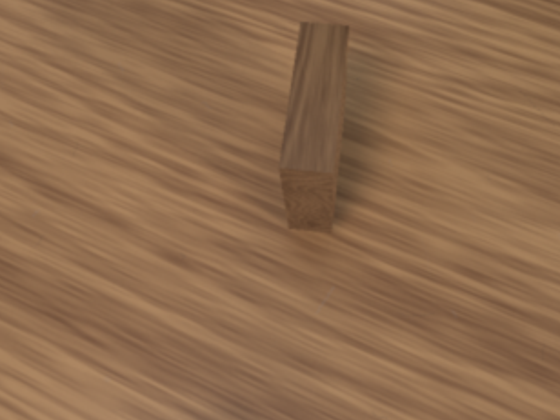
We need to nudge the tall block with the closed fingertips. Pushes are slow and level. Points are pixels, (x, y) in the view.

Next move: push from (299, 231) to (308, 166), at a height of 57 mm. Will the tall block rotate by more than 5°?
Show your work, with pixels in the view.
In the view, it goes mostly up.
The center of mass is at (317, 133). Projected to the push's height, it's at (316, 111).
The push's line passes through the center of mass.
Pushing up, through the center of mass, slides it with almost no turn.
Answer: No.
